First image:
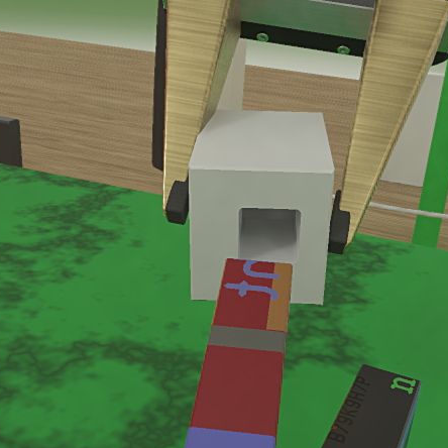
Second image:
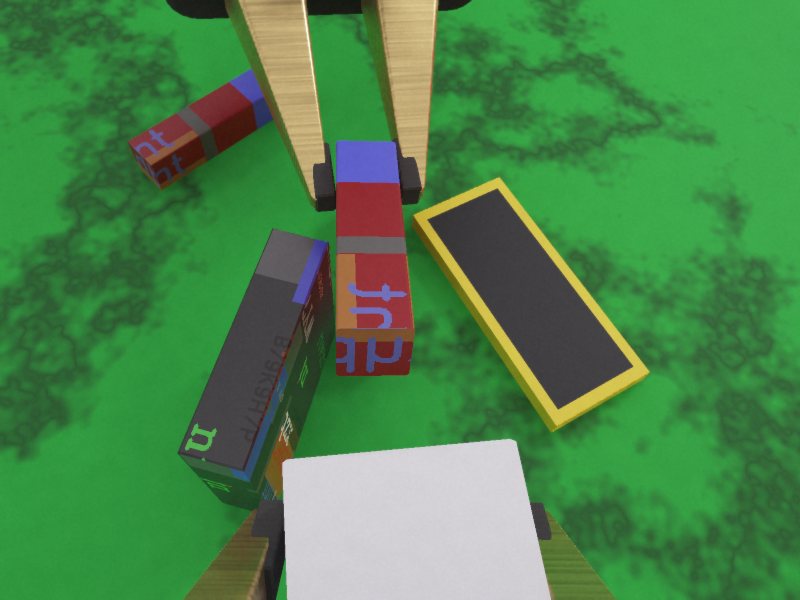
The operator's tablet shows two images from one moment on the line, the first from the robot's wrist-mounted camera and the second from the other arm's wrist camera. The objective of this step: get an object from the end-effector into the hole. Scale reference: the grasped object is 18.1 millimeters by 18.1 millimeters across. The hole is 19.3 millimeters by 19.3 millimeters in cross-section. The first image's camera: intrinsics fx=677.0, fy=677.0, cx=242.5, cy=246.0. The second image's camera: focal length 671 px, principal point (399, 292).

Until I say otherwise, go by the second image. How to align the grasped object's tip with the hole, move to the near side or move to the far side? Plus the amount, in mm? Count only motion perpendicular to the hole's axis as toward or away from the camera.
near side, 0.1 mm

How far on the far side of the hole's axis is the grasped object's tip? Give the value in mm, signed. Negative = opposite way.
0.1

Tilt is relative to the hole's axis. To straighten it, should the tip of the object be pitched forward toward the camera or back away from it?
The tip should be pitched back away from the camera.

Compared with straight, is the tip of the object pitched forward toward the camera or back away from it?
The tip is pitched forward toward the camera.

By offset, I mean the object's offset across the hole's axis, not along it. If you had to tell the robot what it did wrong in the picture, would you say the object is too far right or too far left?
I'd say it's too far right.

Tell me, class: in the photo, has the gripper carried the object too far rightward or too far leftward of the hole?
It has carried it too far rightward.

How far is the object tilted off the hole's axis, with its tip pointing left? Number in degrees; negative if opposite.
3

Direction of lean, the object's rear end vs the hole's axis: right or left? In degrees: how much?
right, 3 degrees

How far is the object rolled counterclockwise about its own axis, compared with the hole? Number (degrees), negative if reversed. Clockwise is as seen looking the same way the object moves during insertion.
-1

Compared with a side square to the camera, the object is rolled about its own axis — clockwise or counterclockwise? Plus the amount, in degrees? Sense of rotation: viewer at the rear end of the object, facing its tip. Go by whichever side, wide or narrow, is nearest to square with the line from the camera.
counterclockwise, 4 degrees

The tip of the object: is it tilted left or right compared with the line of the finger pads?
left

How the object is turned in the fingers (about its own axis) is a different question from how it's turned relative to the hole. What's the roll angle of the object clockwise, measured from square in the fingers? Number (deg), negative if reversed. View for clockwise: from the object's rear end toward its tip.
-1

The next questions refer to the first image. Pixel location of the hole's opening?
(268, 236)

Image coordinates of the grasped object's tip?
(258, 285)

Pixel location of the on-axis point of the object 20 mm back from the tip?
(249, 339)

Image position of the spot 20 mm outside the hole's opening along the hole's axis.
(268, 267)

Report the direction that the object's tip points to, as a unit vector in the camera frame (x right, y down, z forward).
[0.12, -0.63, 0.76]

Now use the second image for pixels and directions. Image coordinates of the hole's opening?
(376, 483)

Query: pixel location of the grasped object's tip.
(374, 353)

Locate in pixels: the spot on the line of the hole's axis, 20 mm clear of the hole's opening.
(367, 396)

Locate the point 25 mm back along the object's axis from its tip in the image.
(370, 278)

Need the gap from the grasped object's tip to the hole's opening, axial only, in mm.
30.6 mm

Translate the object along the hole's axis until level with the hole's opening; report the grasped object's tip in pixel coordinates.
(389, 481)

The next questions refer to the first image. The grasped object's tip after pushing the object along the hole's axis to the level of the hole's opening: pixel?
(260, 235)
